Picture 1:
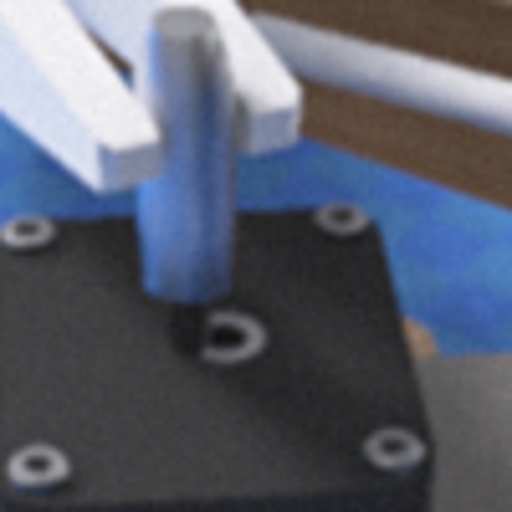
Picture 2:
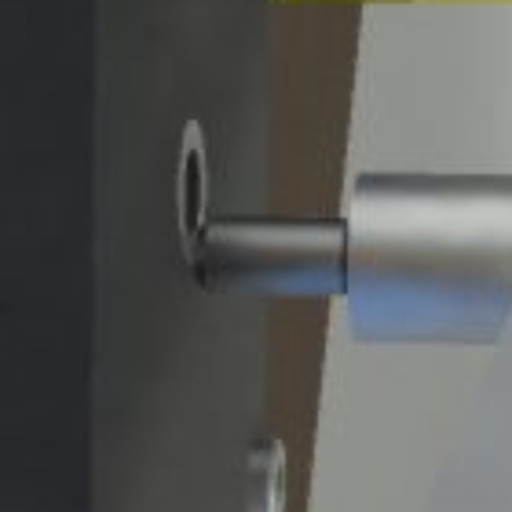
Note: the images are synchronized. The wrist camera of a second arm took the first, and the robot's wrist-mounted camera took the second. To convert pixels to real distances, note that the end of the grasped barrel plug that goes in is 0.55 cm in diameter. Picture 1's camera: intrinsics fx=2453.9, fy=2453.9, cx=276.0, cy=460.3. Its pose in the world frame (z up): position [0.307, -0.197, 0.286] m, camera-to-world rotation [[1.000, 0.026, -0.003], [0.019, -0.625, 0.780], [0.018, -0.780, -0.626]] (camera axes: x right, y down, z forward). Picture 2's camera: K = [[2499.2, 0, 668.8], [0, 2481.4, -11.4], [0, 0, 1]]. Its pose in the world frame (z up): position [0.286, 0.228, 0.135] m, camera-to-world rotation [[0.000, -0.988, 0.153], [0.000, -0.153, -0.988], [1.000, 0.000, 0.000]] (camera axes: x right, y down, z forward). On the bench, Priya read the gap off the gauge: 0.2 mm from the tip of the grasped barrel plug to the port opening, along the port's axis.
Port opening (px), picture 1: (224, 337)
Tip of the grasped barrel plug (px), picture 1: (191, 346)
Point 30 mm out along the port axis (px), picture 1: (226, 134)
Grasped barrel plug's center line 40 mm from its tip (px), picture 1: (184, 70)
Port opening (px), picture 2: (191, 191)
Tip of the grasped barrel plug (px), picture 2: (199, 254)
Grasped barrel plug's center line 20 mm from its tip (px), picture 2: (487, 259)
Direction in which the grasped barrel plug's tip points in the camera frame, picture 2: [-1.00, -0.02, -0.01]
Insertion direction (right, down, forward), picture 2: [-1.00, 0.00, 0.00]
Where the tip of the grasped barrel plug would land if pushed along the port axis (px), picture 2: (196, 254)
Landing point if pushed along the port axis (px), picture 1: (191, 347)
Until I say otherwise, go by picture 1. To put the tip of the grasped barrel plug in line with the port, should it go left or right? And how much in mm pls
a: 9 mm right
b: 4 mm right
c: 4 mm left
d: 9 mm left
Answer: b
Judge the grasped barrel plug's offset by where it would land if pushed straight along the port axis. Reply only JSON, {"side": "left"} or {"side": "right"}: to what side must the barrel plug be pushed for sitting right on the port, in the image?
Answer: {"side": "right"}
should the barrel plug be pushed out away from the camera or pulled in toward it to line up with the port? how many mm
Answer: pushed out away from the camera, 2 mm
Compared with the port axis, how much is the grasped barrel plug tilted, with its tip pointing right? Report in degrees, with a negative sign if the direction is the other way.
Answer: 0.9
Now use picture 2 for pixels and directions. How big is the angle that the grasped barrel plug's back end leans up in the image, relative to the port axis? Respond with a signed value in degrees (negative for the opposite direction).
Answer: -1.0
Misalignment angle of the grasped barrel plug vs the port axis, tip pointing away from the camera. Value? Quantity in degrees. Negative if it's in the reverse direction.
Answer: -0.5
